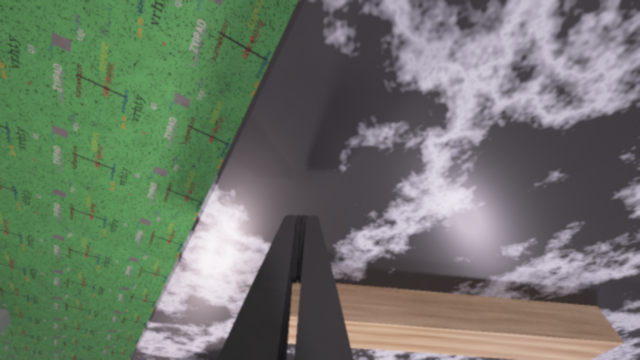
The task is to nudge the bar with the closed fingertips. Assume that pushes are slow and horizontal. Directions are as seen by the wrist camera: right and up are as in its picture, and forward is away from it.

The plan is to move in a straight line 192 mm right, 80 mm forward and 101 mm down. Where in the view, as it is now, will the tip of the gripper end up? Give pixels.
(561, 337)

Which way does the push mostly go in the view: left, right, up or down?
right

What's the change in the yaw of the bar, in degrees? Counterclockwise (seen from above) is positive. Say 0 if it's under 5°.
-10

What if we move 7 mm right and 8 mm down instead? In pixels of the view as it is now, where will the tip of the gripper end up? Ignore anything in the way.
(316, 236)

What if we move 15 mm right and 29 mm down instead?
(332, 280)

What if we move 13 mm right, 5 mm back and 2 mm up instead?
(330, 214)
